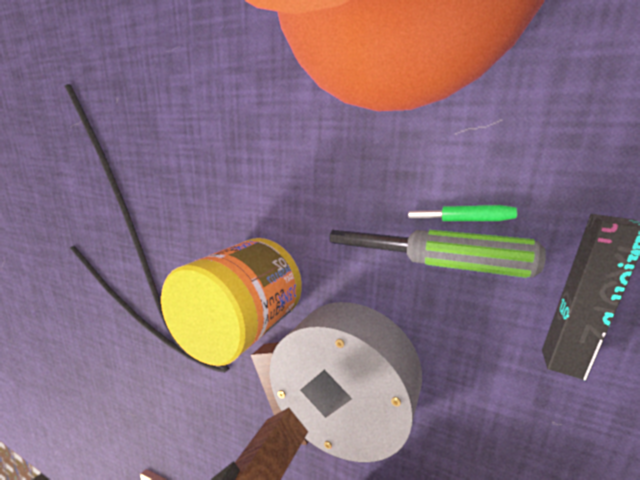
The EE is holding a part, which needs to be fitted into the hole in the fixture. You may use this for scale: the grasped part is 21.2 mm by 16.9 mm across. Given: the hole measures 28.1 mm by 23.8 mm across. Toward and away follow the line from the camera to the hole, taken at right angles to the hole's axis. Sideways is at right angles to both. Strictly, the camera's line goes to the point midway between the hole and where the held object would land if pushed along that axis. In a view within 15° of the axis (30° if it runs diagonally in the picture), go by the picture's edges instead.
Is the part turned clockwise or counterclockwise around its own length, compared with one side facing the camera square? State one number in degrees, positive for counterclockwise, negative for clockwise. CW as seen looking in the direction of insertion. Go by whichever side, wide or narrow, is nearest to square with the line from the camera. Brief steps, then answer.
Across its tip, its midline runs from [277, 413] to [296, 437]
Square to the camera, that would run from [275, 415] to [299, 434]
So it's rolled about 19° clockwise
Final answer: -19

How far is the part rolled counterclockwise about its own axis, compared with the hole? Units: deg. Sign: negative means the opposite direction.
-7

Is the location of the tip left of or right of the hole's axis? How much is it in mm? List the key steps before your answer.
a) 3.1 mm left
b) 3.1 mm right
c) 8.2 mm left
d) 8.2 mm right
Tip at [287, 425], hole at [325, 394]
Gap along the axis ≈ 28.1 mm
Pushed straight in, it lands at [310, 392]
Its miss has a component of 13.4 px left
Scale that way ≈ 1.64 px/mm
Offset = 13.4 / 1.64 = 8.2 mm
Final answer: c

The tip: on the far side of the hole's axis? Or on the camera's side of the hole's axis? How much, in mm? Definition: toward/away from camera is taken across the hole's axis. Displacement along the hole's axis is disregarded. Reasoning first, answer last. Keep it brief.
Tip at [287, 425], hole at [325, 394]
Gap along the axis ≈ 28.1 mm
Pushed straight in, it lands at [310, 392]
Its miss has a component of 8.0 px away from the camera
Scale that way ≈ 1.15 px/mm
Offset = 8.0 / 1.15 = 7.0 mm
Final answer: far side, 7.0 mm

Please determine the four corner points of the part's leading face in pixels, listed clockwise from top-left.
[266, 419], [289, 406], [308, 431], [285, 442]

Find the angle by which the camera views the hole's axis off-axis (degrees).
47 deg

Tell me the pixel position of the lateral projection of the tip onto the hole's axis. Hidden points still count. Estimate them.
[303, 427]
